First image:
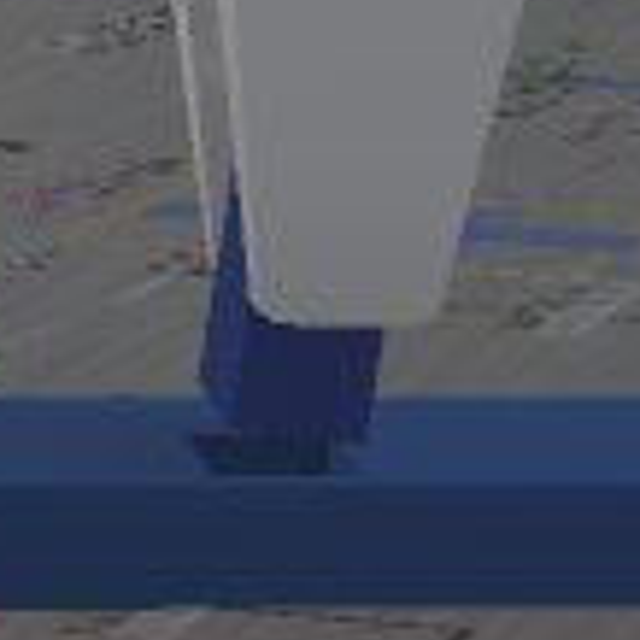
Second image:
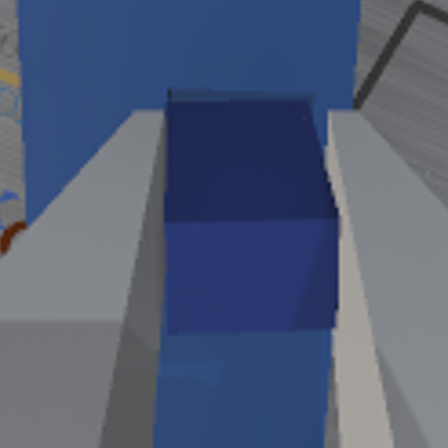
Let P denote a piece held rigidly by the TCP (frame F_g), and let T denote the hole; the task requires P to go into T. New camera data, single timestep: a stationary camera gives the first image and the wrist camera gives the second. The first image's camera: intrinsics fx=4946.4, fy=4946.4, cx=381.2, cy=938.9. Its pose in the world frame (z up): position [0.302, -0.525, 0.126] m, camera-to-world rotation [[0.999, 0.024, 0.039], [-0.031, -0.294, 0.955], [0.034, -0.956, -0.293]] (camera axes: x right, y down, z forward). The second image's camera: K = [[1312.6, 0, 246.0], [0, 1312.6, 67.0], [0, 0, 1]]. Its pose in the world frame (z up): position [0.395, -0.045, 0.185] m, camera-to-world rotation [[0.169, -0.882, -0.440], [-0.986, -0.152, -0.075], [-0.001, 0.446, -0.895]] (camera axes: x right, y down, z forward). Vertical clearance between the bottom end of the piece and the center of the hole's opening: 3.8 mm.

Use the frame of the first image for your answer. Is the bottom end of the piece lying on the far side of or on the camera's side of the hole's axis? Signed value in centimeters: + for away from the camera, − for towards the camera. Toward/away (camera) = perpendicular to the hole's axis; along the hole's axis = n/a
0.04
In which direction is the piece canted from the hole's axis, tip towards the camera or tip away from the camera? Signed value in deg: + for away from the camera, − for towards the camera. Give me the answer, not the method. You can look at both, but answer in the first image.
2
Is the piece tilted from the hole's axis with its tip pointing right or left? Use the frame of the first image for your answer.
left
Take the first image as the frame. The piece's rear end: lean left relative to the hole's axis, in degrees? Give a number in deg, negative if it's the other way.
-8
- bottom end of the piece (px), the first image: (279, 413)
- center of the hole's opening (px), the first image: (271, 453)
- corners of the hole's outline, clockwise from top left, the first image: (184, 433), (329, 433), (361, 474), (210, 474)
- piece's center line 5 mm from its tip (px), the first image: (288, 362)
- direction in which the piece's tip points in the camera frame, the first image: [-0.17, 0.93, 0.31]
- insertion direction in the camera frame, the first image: [-0.03, 0.96, 0.29]
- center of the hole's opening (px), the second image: (239, 138)
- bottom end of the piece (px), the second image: (237, 147)
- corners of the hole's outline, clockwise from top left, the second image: (167, 88), (314, 93), (308, 186), (166, 181)
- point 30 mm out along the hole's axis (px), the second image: (237, 268)
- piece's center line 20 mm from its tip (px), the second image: (245, 213)
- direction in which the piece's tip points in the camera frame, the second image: [-0.05, -0.33, 0.94]
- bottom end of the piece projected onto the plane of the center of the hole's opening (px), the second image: (237, 133)
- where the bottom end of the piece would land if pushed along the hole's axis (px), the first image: (278, 452)
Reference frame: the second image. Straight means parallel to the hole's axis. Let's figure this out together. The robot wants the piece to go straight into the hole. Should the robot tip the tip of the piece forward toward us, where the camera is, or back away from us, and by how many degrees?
Forward toward us, 7 degrees.
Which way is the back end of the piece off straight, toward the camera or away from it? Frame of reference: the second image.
Toward the camera, by 7°.
